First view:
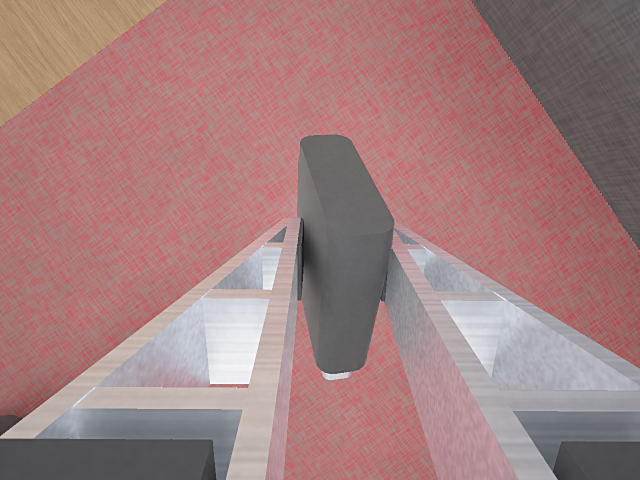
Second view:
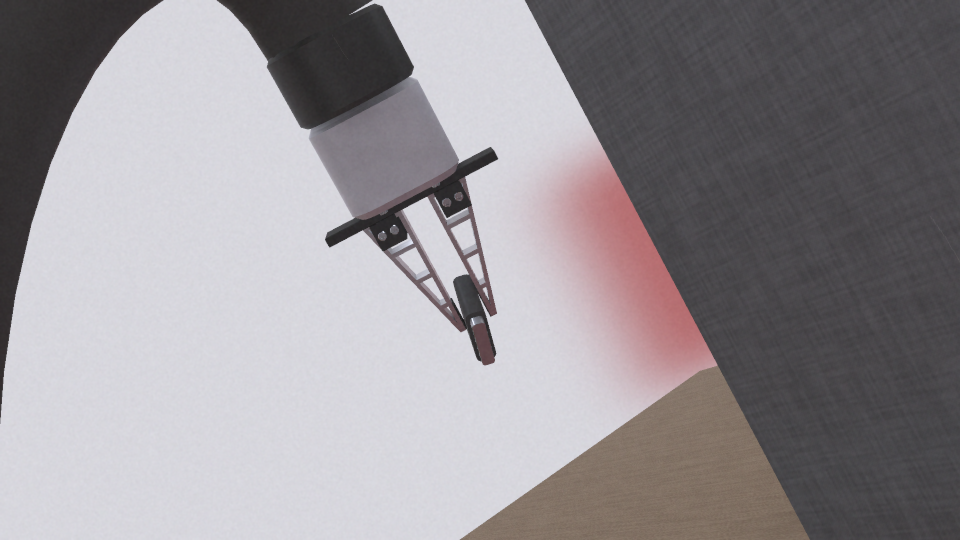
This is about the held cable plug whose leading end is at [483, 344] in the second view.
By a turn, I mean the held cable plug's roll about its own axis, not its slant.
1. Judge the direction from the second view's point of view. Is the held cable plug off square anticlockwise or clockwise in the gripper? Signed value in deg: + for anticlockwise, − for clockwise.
-11

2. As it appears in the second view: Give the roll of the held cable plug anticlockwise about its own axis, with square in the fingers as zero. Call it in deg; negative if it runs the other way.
-11
